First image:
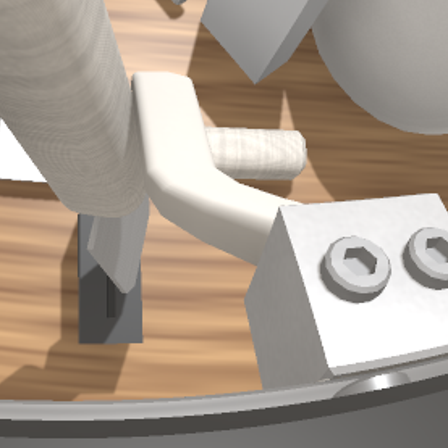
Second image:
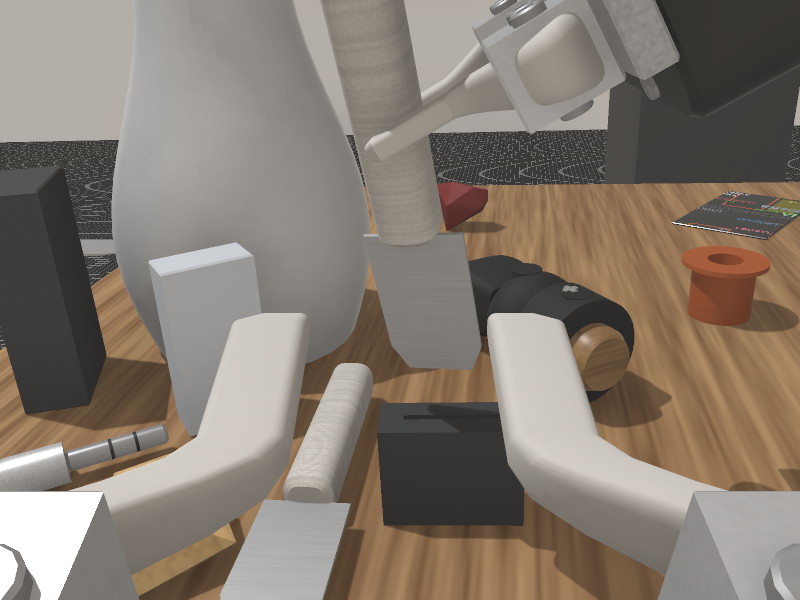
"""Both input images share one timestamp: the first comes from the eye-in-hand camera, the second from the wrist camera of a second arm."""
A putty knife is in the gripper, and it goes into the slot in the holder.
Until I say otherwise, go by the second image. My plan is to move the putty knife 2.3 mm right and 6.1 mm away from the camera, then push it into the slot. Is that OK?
Not yet. That move goes the wrong way. Tilt the putty knife's back end 8° right and 14° away from the camera, pivoting on its leading end. Turn it 13° counterclockwise, as seen from its back end. Move the putty knife 2.3 mm right and 6.1 mm towards the camera. Then guide it straight in.
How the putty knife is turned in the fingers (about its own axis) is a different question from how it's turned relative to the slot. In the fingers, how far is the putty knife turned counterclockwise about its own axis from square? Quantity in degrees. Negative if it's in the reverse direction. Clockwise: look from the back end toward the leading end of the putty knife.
-14
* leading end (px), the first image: (141, 249)
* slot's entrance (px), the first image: (110, 267)
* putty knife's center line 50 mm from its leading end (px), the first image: (96, 158)
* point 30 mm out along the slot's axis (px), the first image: (121, 247)
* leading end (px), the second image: (440, 368)
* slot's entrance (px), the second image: (450, 416)
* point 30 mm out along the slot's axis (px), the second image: (448, 312)
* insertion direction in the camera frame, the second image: [0.05, 0.92, 0.39]
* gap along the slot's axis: 11.2 mm
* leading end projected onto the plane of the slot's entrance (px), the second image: (441, 404)
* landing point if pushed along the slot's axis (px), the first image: (135, 256)
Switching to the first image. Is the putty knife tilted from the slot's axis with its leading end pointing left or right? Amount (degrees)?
right, 14°
